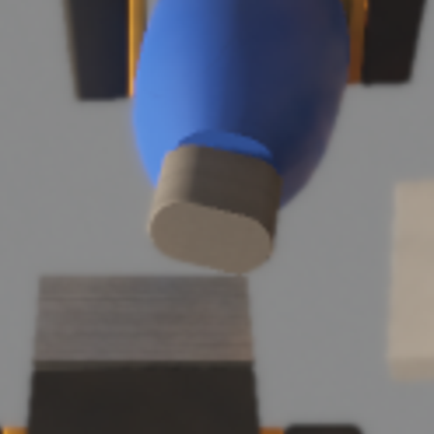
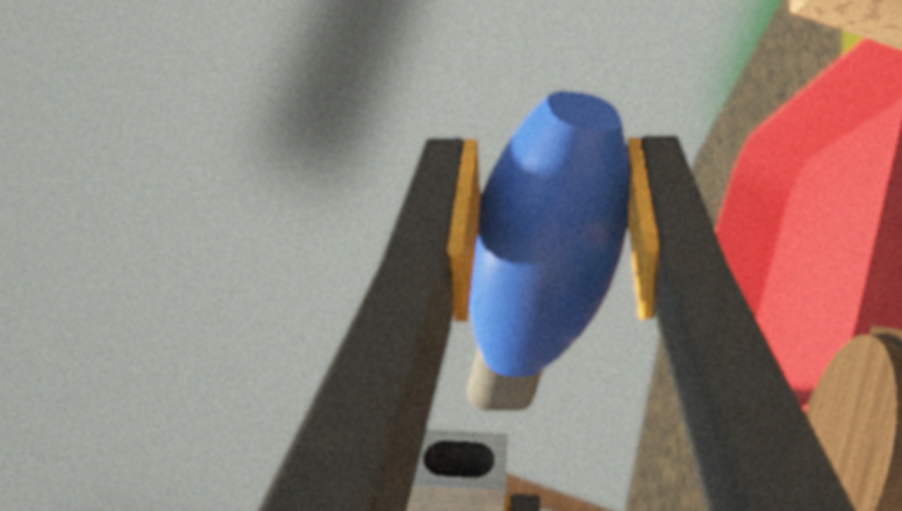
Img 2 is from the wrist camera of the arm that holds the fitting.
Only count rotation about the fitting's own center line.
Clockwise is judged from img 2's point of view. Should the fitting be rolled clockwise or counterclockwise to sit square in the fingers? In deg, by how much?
clockwise, 10.9°
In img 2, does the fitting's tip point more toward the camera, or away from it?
away
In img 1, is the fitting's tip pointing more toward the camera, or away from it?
toward
